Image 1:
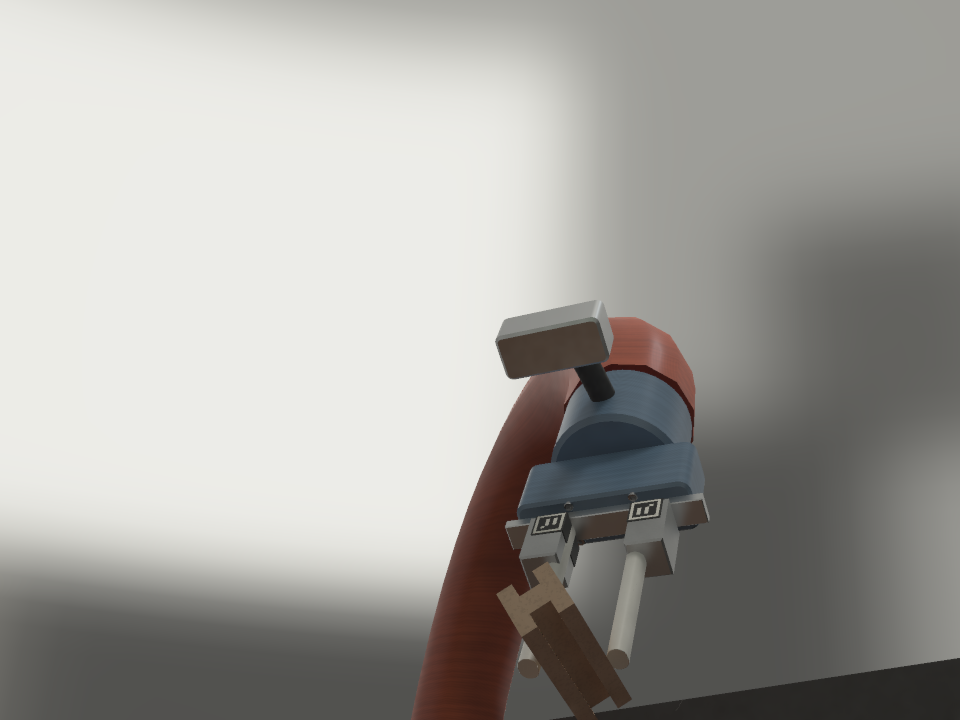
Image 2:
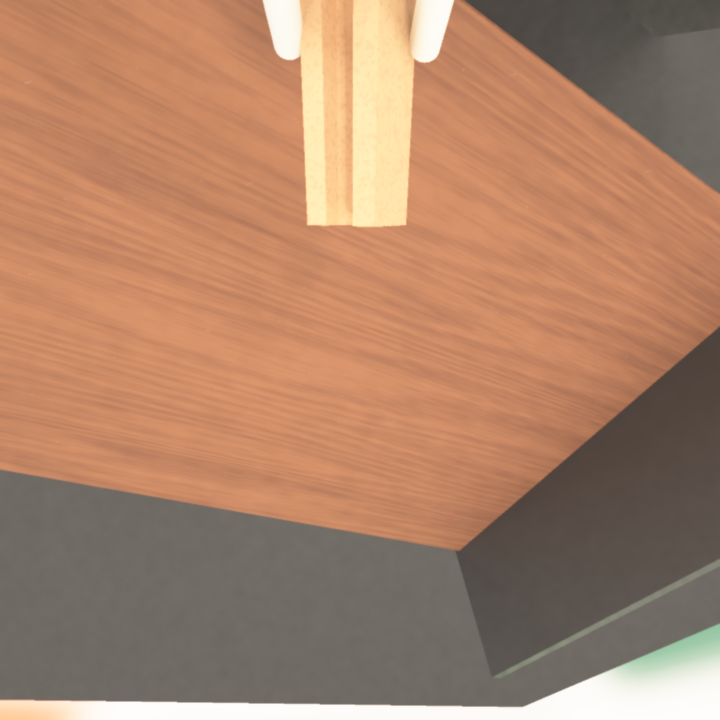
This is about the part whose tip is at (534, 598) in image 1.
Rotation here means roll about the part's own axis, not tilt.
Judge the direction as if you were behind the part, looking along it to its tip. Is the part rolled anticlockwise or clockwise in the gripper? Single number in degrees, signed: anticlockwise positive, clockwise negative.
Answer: -30
